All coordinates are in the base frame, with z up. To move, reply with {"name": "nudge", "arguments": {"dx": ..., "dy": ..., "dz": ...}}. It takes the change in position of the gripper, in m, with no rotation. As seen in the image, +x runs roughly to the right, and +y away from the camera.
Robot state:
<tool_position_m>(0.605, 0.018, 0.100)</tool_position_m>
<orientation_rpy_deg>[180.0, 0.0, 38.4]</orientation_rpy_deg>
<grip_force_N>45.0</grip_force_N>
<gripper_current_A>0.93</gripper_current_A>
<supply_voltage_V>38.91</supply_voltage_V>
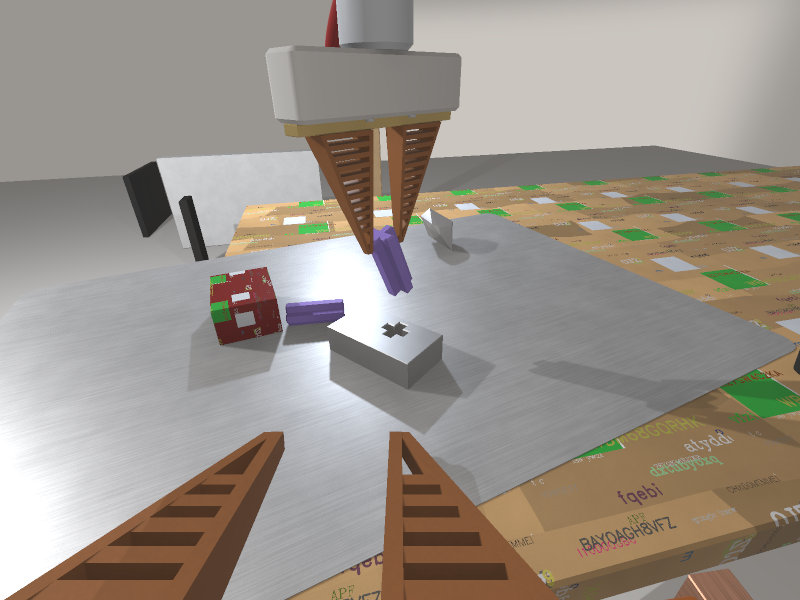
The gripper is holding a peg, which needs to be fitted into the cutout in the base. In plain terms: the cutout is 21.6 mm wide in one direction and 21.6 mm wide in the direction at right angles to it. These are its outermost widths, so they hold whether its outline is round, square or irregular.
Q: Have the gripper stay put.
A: {"name": "nudge", "arguments": {"dx": 0.000, "dy": 0.000, "dz": 0.000}}
